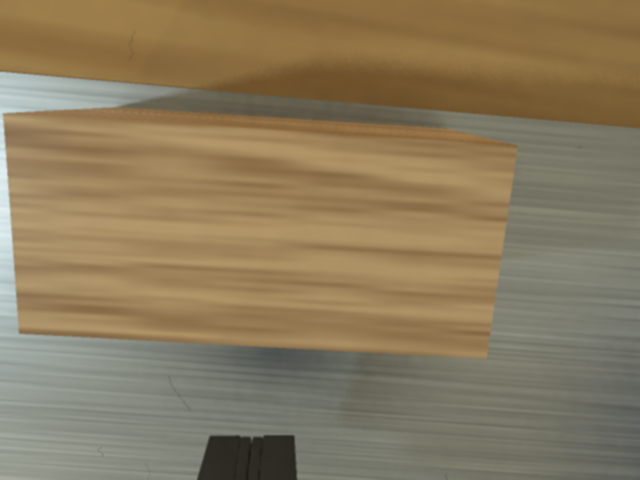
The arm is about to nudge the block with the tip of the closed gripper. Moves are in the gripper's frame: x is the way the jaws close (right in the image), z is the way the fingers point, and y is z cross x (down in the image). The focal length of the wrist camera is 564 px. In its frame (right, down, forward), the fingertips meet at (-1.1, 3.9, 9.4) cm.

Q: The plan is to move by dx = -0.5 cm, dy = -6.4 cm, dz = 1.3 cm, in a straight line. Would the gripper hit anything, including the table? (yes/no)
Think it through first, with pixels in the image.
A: Path of the gripper's tip: (255, 472) to (194, 60)
Height above the table: 2.4 cm to 3.0 cm
After 2.1 cm, a finger hits the block at (278, 318).
Answer: yes
